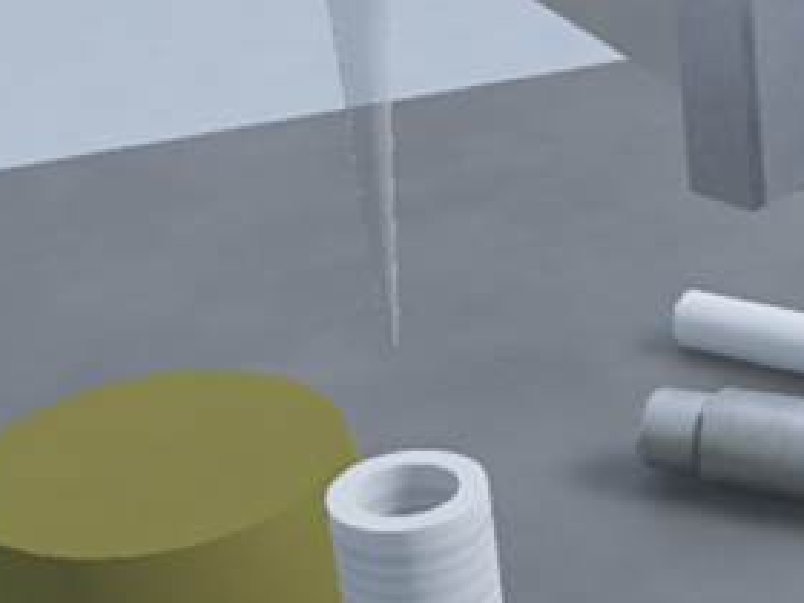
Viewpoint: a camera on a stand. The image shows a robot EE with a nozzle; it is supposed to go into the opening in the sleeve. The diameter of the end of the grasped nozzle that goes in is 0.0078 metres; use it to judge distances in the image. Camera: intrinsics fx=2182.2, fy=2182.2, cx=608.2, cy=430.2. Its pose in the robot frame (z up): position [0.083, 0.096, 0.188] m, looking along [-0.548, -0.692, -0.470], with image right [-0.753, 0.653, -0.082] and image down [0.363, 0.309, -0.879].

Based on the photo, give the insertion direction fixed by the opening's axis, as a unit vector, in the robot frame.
[0.00, 0.00, -1.00]

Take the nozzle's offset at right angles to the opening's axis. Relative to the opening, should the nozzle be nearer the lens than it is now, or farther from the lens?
Farther

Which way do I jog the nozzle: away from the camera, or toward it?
away

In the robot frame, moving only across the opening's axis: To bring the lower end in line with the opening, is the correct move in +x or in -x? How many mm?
-x, 0.4 mm

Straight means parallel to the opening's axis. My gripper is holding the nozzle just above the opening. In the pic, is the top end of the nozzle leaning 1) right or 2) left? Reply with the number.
1

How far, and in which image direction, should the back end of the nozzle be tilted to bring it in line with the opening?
2° to the left

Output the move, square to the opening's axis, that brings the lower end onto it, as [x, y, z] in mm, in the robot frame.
[-0.4, -1.8, 0.0]

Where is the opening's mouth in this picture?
[407, 489]

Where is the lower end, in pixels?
[391, 341]

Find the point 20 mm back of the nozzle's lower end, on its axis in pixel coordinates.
[375, 179]

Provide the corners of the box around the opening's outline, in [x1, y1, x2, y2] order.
[353, 463, 460, 517]

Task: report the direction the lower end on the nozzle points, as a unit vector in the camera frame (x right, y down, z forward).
[0.04, 0.87, 0.49]

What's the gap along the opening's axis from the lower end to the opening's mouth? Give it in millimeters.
20.3 mm

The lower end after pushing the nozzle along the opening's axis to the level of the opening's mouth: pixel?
[413, 495]

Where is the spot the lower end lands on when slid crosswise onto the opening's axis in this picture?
[384, 336]

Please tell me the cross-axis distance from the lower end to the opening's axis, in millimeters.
1.8 mm
